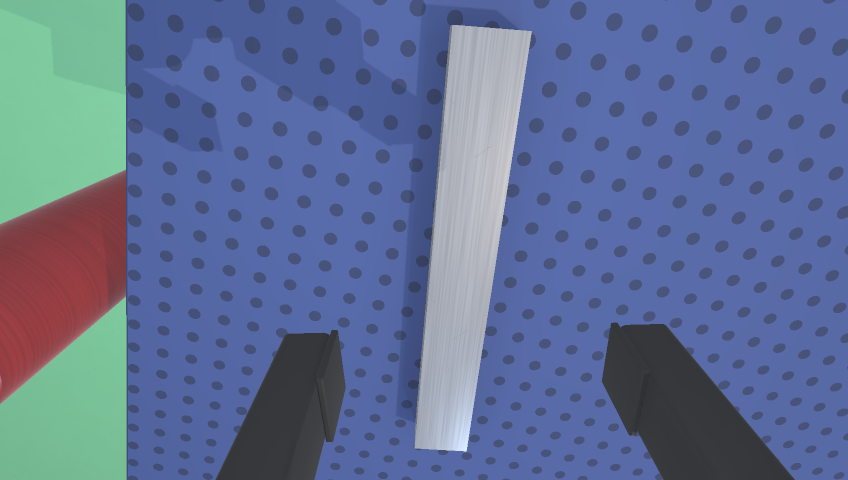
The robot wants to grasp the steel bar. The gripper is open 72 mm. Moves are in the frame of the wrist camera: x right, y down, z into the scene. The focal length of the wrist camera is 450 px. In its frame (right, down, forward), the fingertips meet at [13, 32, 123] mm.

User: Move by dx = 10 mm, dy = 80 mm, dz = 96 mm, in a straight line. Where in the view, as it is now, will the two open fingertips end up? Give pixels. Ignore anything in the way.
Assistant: [398, 470] and [546, 467]

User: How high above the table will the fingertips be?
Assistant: 51 mm

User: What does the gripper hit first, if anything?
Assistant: Nothing
